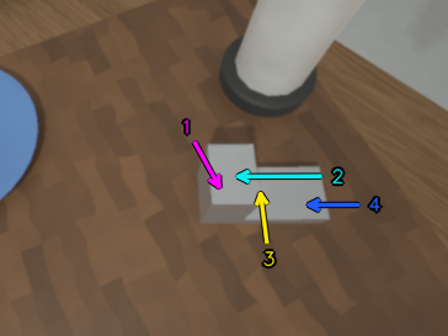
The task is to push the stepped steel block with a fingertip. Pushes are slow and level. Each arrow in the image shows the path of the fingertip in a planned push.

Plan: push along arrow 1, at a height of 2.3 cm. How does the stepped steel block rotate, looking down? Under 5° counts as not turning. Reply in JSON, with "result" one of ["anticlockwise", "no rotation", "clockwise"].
{"result": "anticlockwise"}
